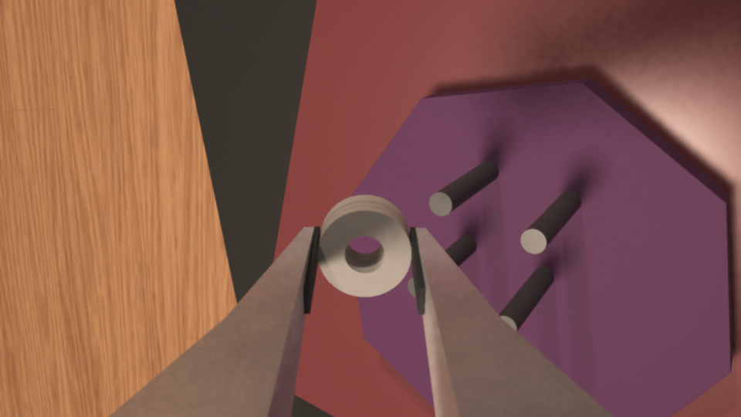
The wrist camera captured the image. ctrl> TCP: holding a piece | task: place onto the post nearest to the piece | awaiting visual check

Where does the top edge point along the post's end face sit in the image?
[440, 192]

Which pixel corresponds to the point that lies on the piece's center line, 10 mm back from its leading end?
[364, 250]

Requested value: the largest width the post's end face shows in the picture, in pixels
25 px

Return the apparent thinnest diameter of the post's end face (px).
22 px

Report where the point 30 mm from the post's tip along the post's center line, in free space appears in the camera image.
[399, 232]

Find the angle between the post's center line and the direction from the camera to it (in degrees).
28°

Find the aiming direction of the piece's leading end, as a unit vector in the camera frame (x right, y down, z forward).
[0.00, -0.34, 0.94]

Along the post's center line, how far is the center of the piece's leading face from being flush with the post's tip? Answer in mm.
48 mm

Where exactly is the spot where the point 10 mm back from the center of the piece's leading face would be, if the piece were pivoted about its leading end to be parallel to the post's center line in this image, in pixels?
[345, 248]

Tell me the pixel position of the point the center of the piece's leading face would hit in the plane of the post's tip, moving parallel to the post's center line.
[437, 189]

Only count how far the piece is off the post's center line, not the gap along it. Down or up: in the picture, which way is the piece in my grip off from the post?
up

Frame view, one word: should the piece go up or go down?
down

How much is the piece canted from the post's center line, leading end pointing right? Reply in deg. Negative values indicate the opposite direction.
-29

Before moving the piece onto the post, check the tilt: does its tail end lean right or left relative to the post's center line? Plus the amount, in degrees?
right, 29°

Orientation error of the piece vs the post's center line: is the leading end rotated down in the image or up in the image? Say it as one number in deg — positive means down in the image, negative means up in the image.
-1

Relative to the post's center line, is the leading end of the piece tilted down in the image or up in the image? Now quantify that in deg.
up, 1°

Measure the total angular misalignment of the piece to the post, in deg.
29°
